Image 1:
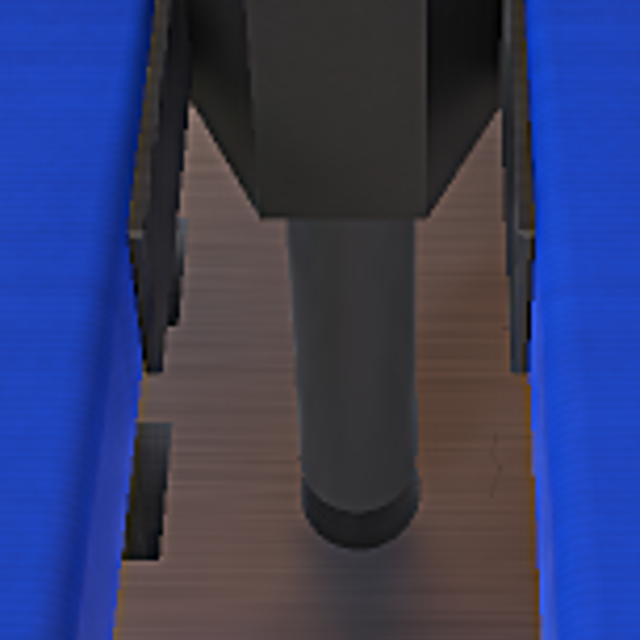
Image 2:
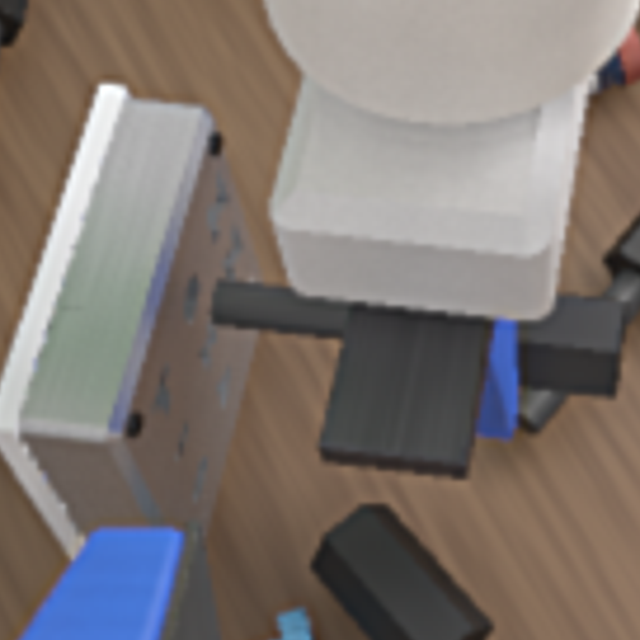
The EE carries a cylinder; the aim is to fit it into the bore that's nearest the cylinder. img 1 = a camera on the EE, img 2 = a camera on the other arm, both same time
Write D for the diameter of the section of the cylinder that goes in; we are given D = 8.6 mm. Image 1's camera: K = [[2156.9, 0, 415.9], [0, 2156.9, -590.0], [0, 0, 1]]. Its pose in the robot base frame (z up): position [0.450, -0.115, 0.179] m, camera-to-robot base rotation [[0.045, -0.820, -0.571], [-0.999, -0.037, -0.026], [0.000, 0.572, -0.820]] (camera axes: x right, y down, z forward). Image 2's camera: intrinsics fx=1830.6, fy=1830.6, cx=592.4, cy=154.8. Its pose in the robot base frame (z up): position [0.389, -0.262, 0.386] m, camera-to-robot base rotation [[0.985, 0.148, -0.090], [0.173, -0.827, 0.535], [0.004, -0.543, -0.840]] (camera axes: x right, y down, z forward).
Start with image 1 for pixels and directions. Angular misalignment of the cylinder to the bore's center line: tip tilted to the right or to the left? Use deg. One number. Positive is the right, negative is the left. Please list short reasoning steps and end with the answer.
Tip at (358, 453)
30 mm back along its center line: (350, 204)
If it were straight, that would be at (351, 204)
The difference has a component of 0.8 px to the left
At about 15.3 px/mm, that's 0.8 / 15.3 = 0.1 mm
Its back end leans asin(0.1 / 30) = 0° that way
=> 0
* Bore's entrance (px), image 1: (360, 489)
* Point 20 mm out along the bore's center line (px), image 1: (356, 335)
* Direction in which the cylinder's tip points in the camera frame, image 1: [0.00, 0.82, 0.57]
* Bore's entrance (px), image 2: (191, 299)
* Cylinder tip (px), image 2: (217, 302)
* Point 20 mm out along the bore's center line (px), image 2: (299, 311)
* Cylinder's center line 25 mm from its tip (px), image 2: (352, 317)
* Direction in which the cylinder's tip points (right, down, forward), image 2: [-0.99, -0.11, 0.06]
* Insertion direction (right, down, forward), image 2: [-0.99, -0.11, 0.07]
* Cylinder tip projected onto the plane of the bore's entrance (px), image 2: (191, 299)
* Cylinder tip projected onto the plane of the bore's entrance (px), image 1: (359, 488)
